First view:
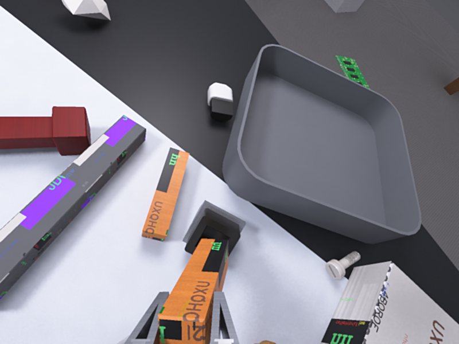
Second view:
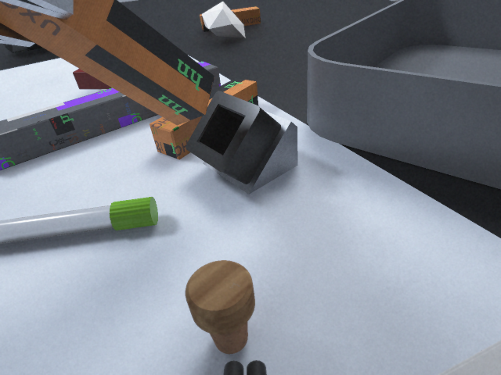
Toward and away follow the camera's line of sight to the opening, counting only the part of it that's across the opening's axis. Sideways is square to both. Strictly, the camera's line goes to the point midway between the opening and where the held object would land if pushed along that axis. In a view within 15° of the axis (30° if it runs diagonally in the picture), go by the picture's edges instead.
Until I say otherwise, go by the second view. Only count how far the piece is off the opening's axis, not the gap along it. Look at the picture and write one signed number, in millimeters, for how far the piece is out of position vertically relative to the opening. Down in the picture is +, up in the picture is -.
-4 mm
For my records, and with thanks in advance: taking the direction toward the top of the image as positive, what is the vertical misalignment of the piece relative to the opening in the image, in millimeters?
+4 mm
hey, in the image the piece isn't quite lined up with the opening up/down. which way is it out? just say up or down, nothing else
up
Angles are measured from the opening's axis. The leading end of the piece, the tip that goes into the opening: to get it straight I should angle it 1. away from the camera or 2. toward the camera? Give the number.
1
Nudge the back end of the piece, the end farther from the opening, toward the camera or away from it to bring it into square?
Toward the camera
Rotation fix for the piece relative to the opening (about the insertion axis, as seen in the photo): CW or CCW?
CW
